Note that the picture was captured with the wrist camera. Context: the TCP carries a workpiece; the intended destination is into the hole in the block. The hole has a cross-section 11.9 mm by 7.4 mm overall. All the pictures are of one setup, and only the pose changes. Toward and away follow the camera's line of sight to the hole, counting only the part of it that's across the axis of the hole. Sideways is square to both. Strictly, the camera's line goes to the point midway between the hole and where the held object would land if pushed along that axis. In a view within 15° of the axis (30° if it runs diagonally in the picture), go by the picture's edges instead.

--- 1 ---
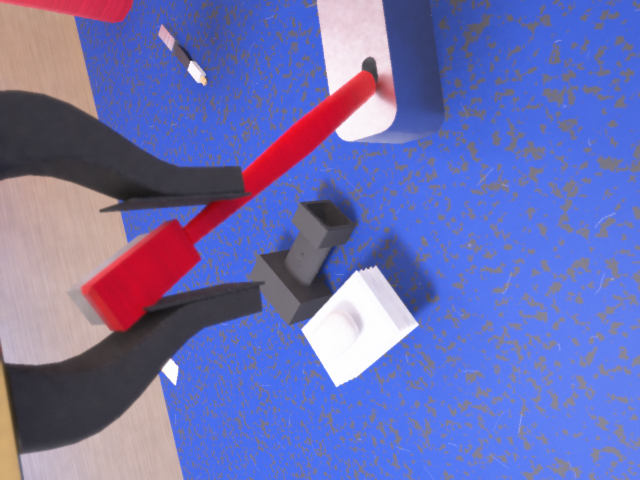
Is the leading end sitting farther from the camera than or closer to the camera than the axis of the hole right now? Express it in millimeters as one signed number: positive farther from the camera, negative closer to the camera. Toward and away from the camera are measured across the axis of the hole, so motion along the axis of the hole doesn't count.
-2.5
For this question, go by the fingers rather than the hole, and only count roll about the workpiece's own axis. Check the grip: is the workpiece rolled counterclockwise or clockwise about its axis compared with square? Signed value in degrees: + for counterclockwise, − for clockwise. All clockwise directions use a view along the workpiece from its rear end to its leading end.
2
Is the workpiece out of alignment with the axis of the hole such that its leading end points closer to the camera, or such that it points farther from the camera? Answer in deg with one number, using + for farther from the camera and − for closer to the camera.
20
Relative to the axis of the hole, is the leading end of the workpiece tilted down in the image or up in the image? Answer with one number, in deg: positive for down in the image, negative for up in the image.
-21
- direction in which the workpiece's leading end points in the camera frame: [0.45, -0.55, 0.70]
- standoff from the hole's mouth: 1.6 mm

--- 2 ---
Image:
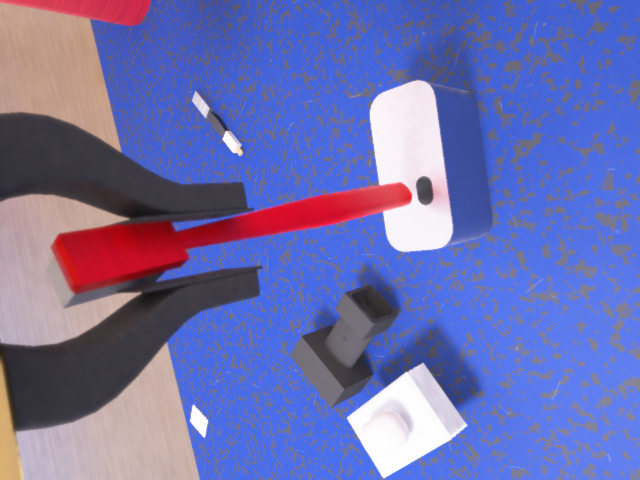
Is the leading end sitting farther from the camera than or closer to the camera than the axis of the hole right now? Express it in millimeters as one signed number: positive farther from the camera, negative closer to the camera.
5.4
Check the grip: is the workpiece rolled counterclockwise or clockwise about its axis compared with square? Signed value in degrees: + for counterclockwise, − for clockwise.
25
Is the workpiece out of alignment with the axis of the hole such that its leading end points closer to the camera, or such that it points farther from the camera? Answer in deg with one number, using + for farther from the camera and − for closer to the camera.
6
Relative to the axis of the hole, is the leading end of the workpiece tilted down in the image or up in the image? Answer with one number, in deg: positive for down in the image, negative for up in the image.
-3
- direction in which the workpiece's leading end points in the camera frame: [0.60, -0.18, 0.78]
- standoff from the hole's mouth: 4.7 mm

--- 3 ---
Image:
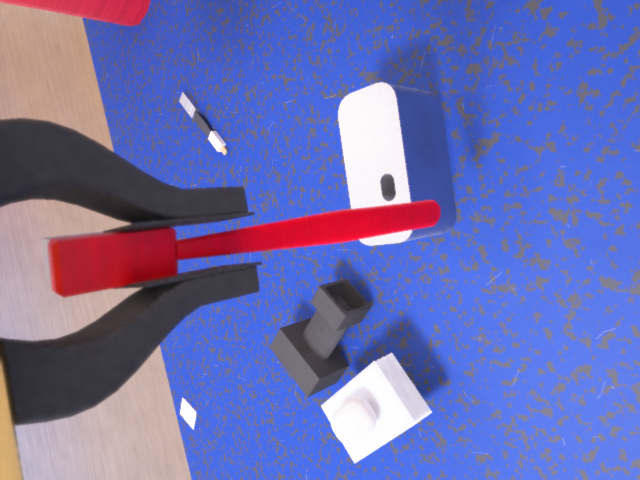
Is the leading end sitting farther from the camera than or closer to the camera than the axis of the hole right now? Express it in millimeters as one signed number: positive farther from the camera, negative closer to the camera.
-23.4
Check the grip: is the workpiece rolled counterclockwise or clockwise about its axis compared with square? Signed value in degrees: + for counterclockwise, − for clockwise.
-12
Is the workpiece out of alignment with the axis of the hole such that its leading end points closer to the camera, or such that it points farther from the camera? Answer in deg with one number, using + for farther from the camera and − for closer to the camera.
-1
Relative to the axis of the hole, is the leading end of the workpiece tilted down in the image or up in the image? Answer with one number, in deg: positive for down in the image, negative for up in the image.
0
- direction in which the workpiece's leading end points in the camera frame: [0.70, -0.13, 0.70]
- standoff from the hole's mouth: 2.0 mm

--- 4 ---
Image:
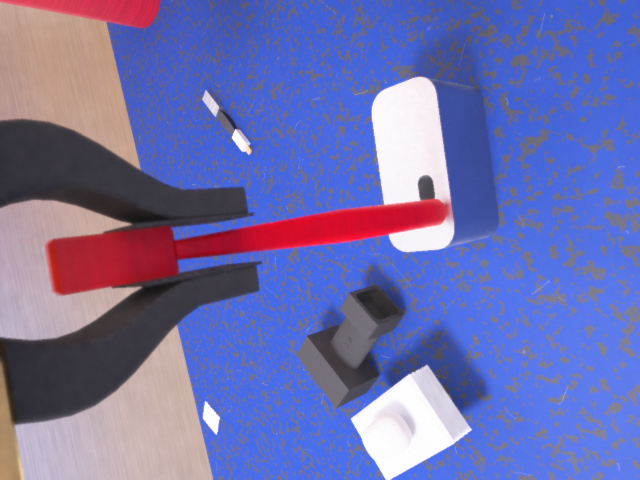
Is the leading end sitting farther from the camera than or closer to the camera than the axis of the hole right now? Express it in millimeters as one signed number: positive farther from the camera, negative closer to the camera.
-6.5
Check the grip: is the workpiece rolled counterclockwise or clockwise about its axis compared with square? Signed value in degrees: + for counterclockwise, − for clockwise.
0
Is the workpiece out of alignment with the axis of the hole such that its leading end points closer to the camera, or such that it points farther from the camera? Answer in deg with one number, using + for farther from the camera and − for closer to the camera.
0
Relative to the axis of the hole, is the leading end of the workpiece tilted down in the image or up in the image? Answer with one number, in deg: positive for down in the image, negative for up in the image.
0
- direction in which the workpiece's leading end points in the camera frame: [0.72, -0.13, 0.68]
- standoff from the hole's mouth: 0.2 mm

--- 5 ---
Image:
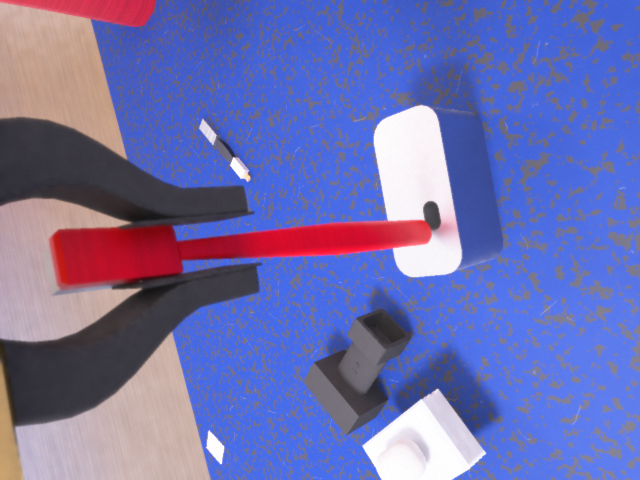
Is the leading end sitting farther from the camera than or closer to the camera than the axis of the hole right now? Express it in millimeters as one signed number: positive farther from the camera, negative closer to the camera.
1.6
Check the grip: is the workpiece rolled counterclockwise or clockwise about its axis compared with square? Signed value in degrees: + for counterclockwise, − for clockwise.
13
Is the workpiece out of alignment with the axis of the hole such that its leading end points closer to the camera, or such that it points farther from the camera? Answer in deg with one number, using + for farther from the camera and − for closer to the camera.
3
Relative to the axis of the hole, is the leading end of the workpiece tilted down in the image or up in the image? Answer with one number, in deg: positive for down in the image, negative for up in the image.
3
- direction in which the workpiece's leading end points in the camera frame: [0.67, -0.06, 0.74]
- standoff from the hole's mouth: 2.8 mm

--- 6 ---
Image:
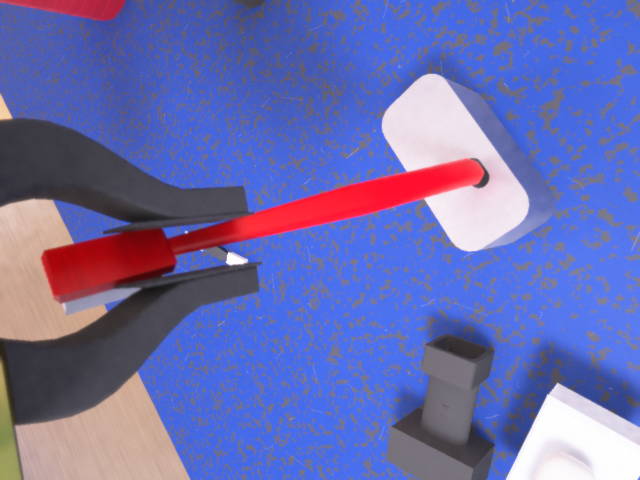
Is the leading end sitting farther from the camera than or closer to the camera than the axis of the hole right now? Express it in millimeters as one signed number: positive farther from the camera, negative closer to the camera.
-1.3
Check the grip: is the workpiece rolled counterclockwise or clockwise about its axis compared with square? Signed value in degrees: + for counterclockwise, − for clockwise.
29
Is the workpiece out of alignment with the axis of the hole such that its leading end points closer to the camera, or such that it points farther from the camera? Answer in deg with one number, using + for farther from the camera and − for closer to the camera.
-15
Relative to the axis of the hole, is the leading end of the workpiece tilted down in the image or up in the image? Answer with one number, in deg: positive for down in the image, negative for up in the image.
-14
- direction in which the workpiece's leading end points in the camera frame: [0.81, -0.25, 0.53]
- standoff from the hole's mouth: 2.2 mm

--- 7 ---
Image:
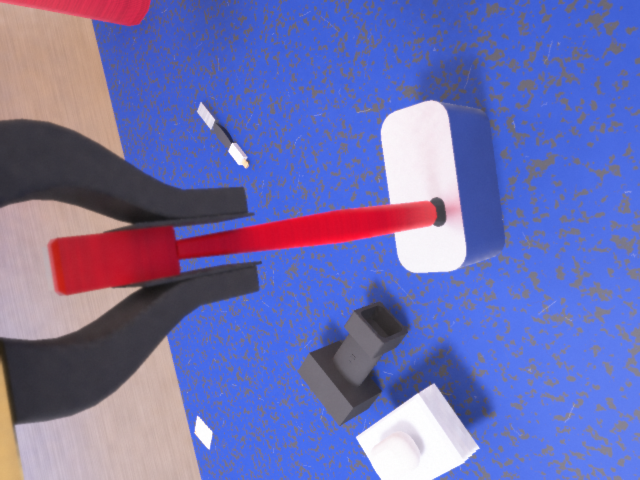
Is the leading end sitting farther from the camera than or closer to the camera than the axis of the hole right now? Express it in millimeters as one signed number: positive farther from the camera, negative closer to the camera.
0.0
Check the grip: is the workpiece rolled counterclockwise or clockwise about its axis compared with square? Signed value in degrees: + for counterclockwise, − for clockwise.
0
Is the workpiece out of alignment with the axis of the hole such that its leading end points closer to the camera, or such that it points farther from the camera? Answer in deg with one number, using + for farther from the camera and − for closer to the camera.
0
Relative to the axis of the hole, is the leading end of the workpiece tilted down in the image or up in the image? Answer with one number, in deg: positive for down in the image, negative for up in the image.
0
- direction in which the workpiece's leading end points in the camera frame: [0.69, -0.12, 0.72]
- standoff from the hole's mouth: 3.8 mm

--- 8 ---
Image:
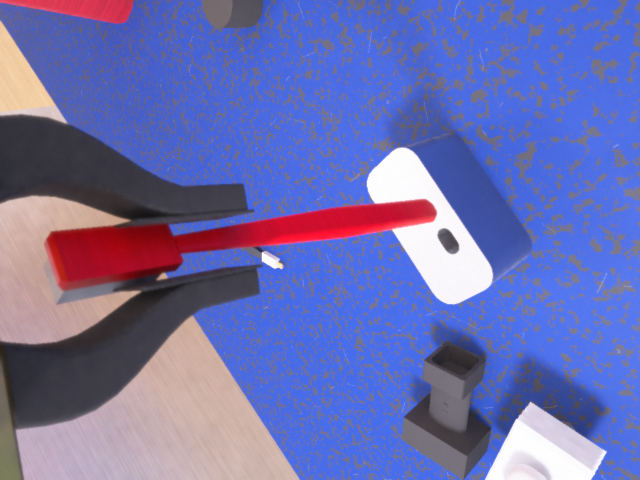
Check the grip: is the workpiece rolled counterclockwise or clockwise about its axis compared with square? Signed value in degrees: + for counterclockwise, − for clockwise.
25
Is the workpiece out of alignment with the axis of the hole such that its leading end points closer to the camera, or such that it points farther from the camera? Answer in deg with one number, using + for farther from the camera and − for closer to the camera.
8
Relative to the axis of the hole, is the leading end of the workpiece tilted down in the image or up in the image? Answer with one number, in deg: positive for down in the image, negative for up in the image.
9
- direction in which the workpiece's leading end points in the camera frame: [0.69, -0.12, 0.72]
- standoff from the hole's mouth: 6.5 mm
